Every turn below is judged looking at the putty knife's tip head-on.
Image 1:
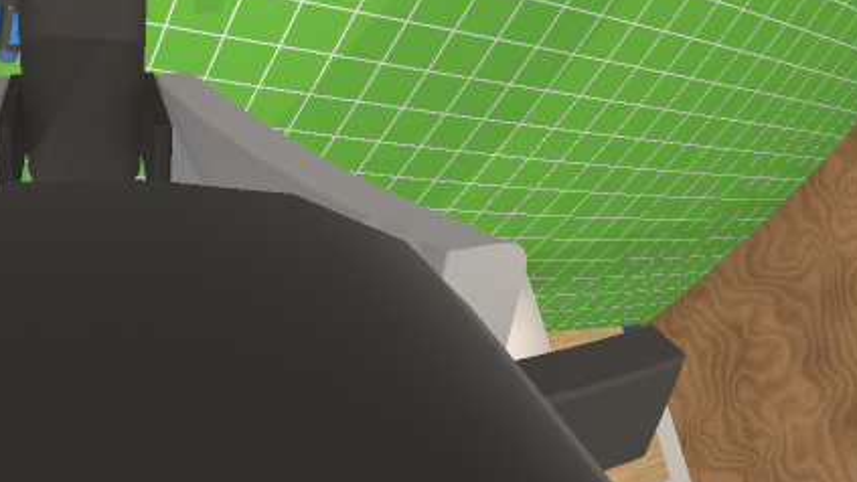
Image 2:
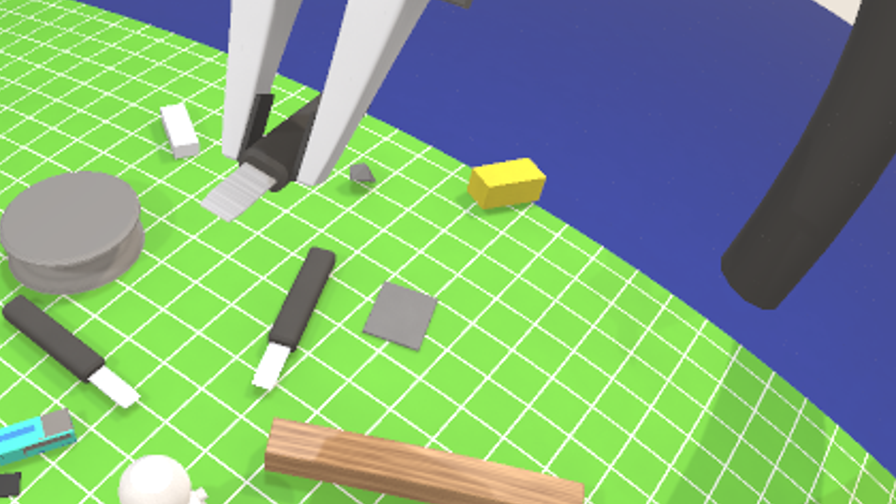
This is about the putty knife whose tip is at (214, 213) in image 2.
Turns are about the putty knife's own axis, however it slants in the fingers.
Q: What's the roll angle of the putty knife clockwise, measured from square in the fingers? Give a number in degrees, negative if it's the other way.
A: 14
